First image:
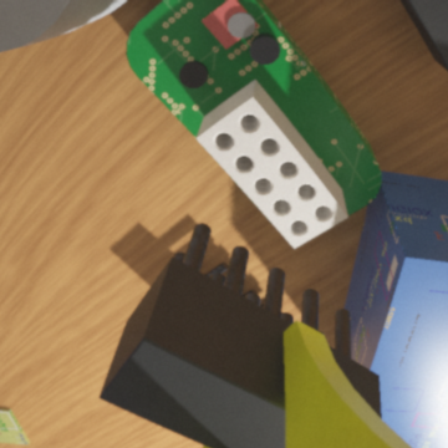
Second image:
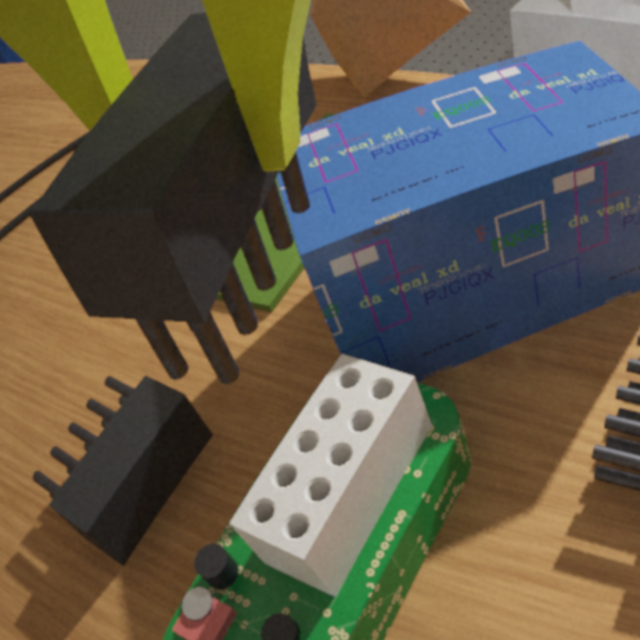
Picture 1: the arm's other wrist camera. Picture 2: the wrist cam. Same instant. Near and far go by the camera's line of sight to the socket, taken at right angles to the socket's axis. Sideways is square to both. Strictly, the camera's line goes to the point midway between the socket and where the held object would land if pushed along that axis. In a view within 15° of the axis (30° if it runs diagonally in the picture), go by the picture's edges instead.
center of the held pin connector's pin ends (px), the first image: [264, 286]
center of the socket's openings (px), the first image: [275, 178]
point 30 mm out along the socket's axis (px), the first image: [275, 241]
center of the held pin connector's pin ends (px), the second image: [242, 281]
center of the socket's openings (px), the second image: [322, 448]
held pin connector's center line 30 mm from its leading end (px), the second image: [176, 106]
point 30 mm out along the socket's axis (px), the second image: [263, 340]
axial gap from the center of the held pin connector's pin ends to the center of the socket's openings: 43.8 mm
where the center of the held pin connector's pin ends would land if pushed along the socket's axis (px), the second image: [331, 452]
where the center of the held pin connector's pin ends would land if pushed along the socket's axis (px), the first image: [267, 182]

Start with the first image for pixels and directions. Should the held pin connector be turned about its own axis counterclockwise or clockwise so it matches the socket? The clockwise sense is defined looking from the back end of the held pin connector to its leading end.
clockwise

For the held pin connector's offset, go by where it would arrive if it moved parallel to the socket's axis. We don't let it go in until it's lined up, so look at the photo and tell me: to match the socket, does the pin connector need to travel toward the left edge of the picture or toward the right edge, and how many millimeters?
Toward the right edge, 2.0 mm

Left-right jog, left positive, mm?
-2.0 mm

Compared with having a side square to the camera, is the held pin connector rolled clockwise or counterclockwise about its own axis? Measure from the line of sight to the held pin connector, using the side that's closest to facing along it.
clockwise

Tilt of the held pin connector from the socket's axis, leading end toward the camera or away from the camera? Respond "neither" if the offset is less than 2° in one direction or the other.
toward

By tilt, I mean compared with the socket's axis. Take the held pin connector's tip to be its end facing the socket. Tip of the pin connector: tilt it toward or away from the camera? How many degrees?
Away, 3°

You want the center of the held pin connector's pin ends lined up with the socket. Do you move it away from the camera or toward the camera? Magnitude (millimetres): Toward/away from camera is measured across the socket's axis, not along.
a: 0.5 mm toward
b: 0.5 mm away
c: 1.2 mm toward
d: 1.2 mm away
c

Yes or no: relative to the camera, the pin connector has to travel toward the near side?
Yes

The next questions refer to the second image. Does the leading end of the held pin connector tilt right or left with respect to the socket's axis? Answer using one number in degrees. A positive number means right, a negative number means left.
-2

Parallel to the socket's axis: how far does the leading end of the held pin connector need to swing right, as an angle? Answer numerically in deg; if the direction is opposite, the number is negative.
2
